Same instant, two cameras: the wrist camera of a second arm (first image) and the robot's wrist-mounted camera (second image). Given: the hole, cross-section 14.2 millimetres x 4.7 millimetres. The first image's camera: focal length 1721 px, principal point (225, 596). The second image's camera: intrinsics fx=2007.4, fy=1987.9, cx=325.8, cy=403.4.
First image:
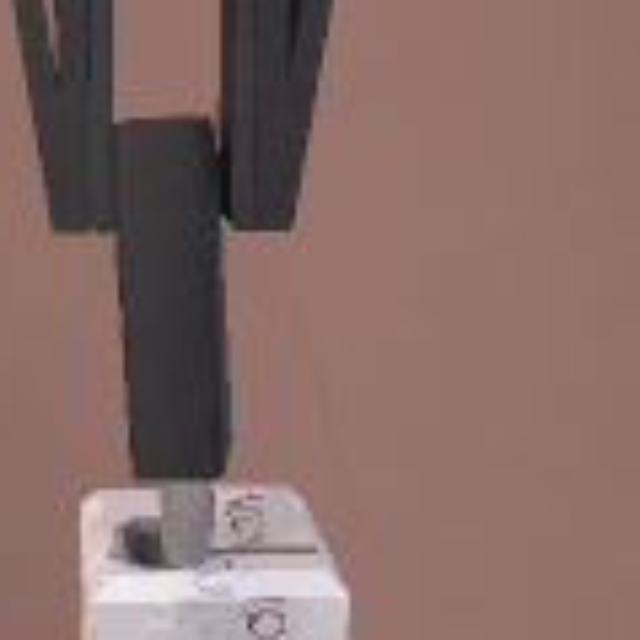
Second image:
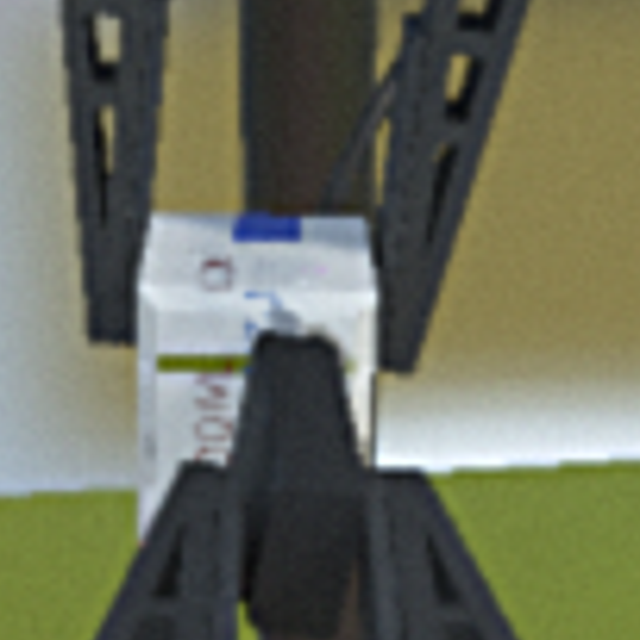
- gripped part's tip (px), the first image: (189, 547)
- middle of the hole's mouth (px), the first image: (146, 542)
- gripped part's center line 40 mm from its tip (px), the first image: (165, 147)
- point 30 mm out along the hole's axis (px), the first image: (145, 255)
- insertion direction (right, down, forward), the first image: [-0.01, 0.93, 0.37]
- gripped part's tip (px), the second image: (278, 366)
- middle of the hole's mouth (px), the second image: (315, 392)
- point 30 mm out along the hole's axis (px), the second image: (322, 507)
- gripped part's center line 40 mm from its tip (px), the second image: (304, 551)
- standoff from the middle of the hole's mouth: 0.06 cm
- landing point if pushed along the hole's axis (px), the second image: (278, 364)
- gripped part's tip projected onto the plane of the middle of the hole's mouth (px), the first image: (189, 552)

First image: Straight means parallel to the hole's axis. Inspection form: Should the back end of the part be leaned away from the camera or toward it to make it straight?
The back end should be leaned 4° toward the camera.

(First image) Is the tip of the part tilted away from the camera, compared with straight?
No

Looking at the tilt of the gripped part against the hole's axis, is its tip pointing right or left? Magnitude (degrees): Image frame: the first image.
right, 4°

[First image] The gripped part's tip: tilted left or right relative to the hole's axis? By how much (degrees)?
right, 4°

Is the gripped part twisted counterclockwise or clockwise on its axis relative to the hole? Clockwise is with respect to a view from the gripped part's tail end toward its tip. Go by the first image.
clockwise

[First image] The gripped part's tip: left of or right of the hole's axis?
right

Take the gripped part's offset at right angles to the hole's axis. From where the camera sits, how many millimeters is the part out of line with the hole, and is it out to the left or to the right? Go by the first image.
4.5 mm, to the right

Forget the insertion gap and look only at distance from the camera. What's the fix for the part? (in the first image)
Move it away from the camera.

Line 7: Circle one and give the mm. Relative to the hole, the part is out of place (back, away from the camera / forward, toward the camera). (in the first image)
Forward, toward the camera, 2.8 mm

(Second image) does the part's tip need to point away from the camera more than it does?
yes

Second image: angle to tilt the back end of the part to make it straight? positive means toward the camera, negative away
+4°
